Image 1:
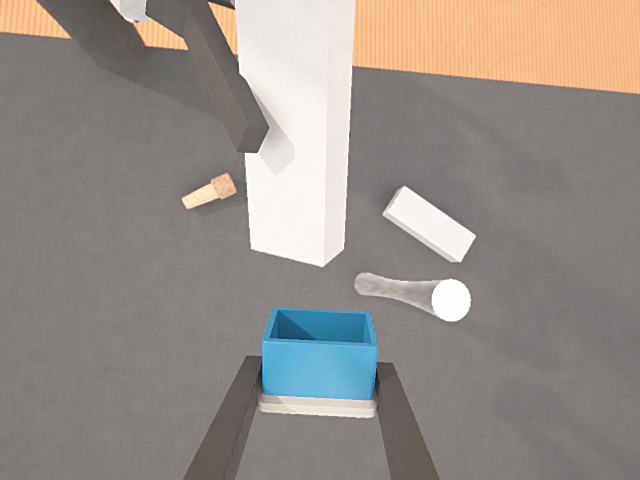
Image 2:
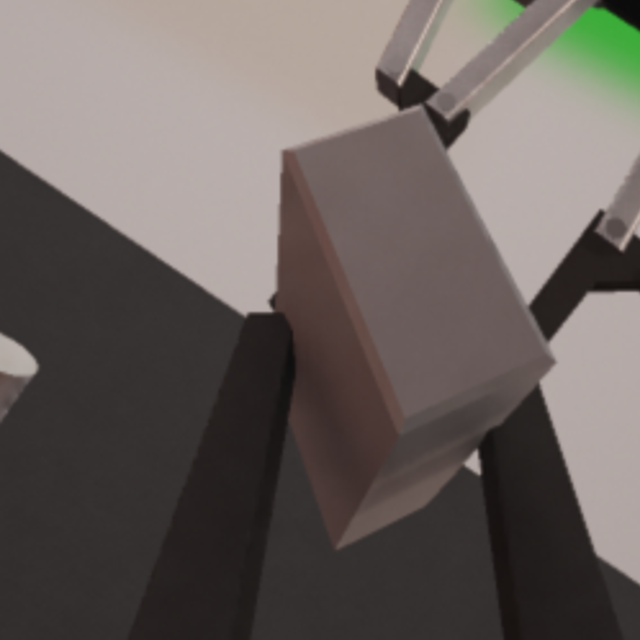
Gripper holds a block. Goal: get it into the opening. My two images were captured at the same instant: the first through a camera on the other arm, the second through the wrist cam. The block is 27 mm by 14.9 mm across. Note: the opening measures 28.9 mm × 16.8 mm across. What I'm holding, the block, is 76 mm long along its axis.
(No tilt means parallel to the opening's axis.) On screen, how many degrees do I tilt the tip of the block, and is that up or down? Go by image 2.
3.3°, up

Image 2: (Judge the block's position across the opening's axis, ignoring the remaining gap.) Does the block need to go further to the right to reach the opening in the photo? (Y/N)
Y

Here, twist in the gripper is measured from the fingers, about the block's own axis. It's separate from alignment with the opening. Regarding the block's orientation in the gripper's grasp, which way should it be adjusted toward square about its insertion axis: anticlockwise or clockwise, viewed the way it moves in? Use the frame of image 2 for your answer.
Clockwise

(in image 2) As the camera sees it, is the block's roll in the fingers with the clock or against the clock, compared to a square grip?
against the clock

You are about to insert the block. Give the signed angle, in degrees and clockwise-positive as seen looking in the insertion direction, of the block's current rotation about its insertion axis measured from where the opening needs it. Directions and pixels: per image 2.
+26.0°

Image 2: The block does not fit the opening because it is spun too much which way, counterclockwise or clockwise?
clockwise

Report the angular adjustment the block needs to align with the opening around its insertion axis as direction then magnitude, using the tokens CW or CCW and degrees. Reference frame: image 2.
CCW 26.0

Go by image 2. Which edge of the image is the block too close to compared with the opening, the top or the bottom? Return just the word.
bottom

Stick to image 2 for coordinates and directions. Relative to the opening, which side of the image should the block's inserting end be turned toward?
Right

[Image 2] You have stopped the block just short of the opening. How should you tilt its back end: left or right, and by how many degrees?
Left, 4.5°
